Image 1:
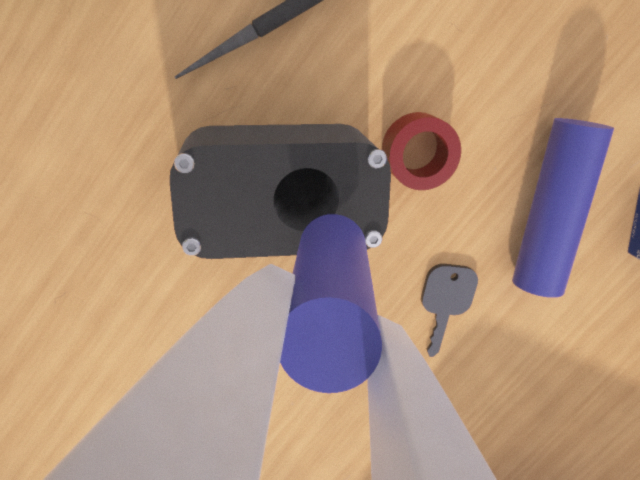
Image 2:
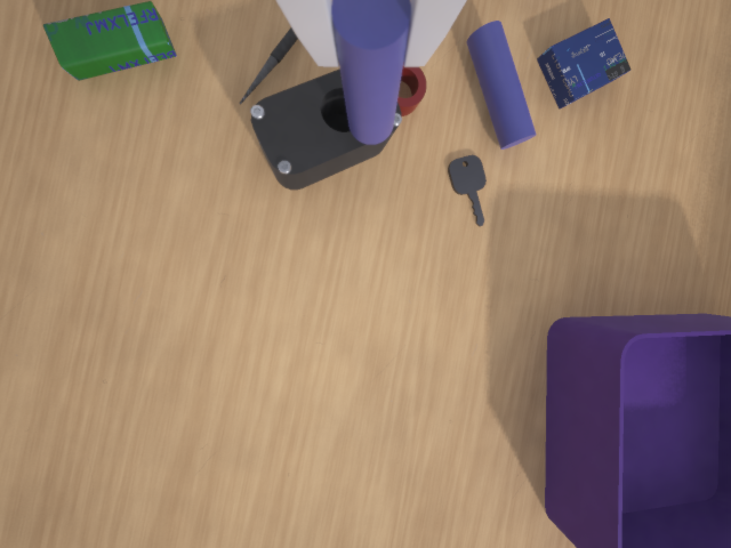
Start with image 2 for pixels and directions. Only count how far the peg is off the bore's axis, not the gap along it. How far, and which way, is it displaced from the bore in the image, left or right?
15.4 mm right

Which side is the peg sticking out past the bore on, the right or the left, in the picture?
right

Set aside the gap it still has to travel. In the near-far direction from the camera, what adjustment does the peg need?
Move it farther from the camera.

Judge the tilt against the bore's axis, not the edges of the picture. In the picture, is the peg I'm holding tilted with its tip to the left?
No

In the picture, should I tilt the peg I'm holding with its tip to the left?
Yes
